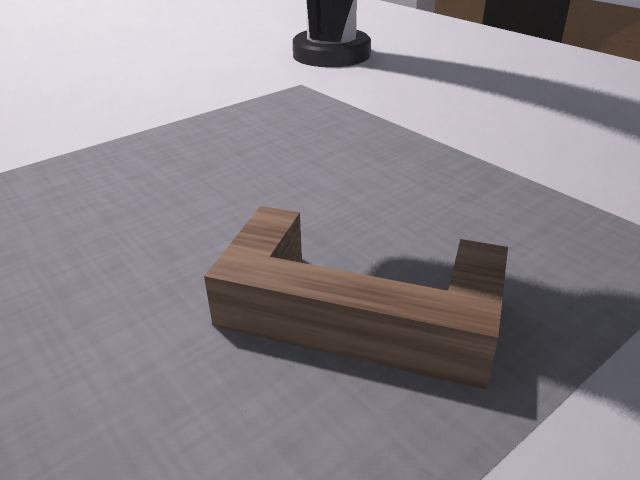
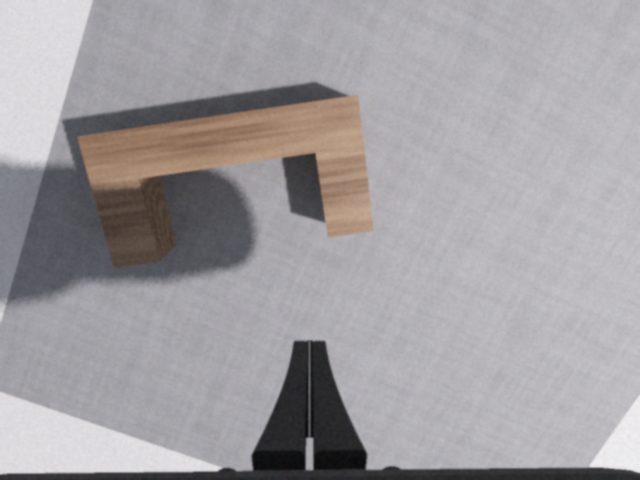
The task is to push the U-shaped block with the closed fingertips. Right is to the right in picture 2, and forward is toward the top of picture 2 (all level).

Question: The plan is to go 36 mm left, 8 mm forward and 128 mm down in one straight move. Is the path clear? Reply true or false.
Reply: false
